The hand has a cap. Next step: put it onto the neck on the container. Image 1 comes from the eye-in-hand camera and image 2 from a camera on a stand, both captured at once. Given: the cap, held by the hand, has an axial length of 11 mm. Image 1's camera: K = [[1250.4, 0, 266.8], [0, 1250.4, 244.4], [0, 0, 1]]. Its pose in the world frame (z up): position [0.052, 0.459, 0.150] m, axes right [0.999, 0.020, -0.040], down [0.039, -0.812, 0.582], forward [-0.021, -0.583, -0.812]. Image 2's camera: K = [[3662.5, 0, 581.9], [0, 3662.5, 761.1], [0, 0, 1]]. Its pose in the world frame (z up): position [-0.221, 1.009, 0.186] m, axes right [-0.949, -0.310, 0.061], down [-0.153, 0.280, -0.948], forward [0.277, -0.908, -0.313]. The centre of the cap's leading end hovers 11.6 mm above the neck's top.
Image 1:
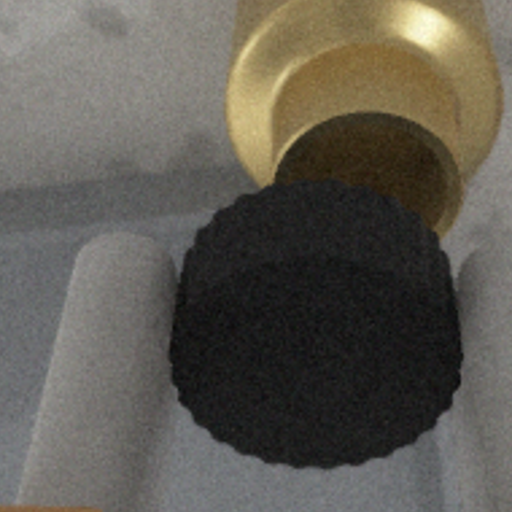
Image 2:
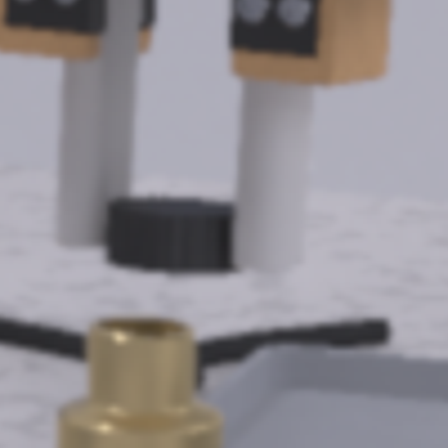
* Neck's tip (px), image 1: [366, 194]
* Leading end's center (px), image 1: [315, 290]
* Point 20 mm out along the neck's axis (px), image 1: [372, 317]
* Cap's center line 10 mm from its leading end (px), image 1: [315, 362]
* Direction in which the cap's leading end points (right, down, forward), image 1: [0.03, -0.62, 0.79]
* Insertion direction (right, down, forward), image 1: [0.04, -0.58, 0.81]
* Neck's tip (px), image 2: [142, 326]
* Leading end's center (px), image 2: [176, 264]
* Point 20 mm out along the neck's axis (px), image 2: [144, 220]
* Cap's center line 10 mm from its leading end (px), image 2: [177, 211]
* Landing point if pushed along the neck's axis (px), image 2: [174, 326]
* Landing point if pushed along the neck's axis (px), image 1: [316, 221]
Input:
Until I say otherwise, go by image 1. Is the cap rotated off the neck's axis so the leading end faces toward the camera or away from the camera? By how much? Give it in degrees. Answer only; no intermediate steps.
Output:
2° toward
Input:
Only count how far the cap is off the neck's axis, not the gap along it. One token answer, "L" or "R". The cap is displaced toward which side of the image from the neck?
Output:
L
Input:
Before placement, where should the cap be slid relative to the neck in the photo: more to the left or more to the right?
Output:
It should be slid more to the right.
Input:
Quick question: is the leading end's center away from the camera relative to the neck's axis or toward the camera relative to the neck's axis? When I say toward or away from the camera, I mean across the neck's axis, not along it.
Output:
Away
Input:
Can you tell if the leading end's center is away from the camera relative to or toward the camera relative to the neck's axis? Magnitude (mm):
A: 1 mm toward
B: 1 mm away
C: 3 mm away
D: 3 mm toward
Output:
C
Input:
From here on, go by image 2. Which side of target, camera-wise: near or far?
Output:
Far.
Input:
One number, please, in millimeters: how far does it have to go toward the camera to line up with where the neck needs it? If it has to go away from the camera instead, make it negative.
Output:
+1 mm
